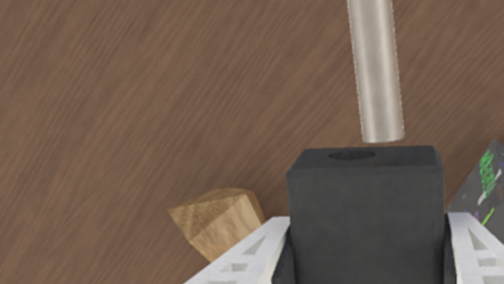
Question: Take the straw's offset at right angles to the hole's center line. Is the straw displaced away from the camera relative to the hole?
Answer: No

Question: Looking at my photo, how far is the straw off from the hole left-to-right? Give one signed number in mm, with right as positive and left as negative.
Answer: +5.3 mm

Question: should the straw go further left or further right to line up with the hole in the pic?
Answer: further left

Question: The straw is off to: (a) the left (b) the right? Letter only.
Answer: b

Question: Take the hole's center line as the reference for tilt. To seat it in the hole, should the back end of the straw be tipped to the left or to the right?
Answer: right

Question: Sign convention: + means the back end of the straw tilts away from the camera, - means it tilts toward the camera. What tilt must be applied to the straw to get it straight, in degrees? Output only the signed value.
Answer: -3

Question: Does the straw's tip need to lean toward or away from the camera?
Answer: It needs to lean away from the camera.

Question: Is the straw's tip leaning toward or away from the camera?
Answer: It's leaning toward the camera.
